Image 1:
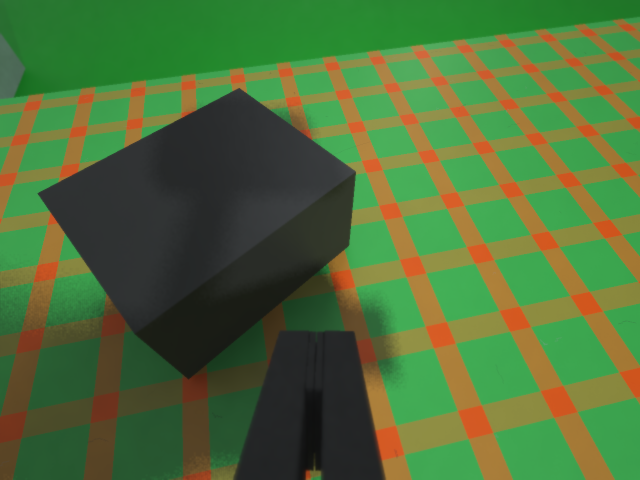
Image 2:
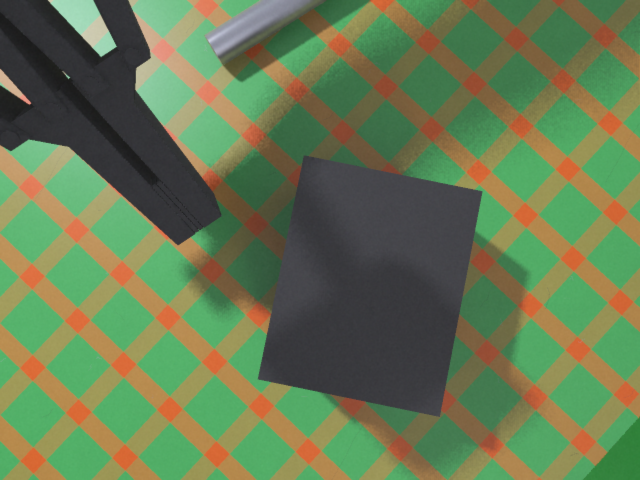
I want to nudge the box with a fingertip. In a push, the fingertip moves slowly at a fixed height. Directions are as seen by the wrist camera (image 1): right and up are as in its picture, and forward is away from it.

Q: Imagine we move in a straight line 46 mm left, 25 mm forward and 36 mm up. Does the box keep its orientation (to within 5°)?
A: No.

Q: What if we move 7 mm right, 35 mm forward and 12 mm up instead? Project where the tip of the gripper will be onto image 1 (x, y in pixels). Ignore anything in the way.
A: (334, 303)

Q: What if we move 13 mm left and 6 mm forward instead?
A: (276, 359)

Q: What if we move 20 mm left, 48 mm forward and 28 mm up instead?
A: (270, 262)

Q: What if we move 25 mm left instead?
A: (232, 365)
